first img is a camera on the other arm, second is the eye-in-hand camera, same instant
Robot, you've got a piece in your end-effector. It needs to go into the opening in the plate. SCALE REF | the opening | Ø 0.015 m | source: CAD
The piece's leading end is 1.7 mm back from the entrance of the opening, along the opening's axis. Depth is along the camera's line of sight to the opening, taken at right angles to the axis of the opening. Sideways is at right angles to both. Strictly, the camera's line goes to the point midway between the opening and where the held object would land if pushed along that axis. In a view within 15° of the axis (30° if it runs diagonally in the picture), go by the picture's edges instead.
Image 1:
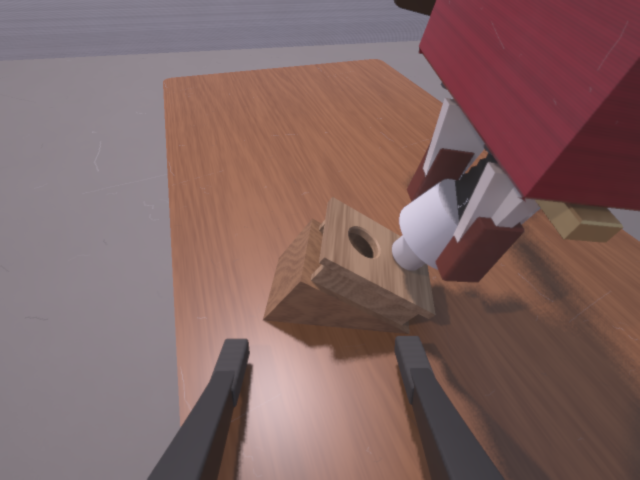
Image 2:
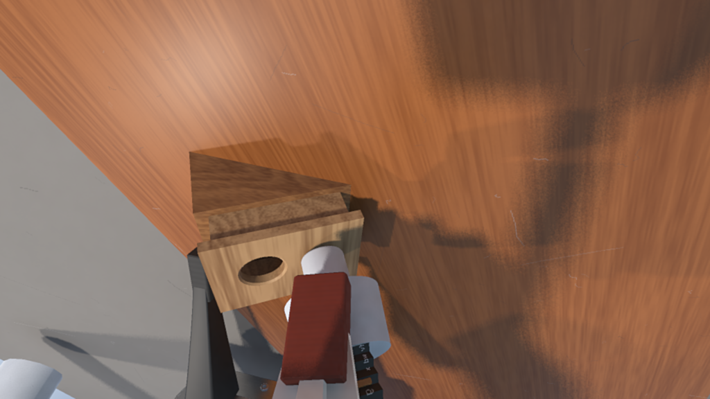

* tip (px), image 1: [405, 255]
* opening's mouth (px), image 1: [364, 242]
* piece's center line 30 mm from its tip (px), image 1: [458, 215]
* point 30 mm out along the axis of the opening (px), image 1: [415, 192]
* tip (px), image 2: [322, 256]
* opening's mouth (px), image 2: [263, 271]
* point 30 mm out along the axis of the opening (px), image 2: [279, 357]
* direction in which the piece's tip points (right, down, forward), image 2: [-0.28, -0.78, 0.56]
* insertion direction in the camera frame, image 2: [-0.33, -0.69, 0.65]
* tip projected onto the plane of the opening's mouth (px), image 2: [320, 252]
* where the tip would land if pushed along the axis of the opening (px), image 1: [402, 258]
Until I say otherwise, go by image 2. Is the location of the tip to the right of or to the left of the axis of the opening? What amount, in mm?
right, 20.2 mm
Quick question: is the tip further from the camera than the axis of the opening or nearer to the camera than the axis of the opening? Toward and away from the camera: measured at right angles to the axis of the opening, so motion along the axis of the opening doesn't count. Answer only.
nearer
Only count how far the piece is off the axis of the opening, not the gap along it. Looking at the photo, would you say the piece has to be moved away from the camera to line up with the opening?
Yes
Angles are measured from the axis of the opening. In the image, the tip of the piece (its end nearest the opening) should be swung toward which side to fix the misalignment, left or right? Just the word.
left
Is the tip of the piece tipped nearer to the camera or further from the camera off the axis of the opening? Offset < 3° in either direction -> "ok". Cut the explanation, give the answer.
nearer
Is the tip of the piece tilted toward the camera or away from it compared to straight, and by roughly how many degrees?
Toward the camera, 7°
